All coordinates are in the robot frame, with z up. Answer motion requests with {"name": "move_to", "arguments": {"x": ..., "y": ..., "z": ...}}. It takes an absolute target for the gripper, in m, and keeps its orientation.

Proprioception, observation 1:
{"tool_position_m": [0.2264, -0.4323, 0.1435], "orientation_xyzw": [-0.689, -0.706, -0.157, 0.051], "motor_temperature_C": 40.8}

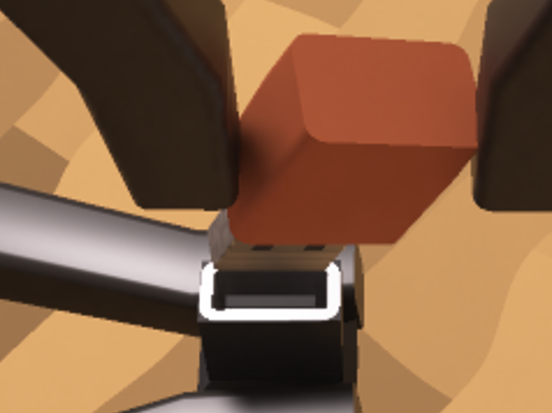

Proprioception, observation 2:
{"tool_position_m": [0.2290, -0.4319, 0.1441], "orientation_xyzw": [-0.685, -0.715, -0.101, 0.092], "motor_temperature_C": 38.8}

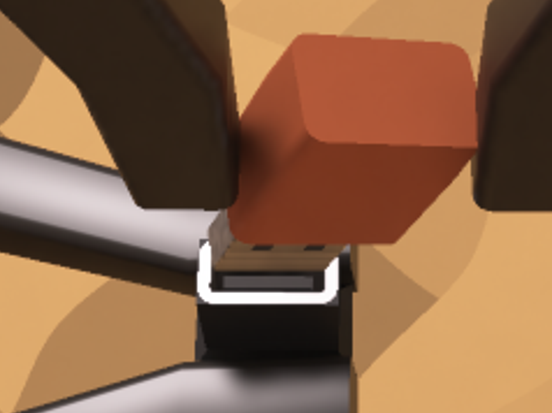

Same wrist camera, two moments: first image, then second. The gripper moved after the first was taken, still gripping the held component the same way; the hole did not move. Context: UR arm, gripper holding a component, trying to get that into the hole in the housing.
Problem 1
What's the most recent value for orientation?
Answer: [-0.685, -0.715, -0.101, 0.092]
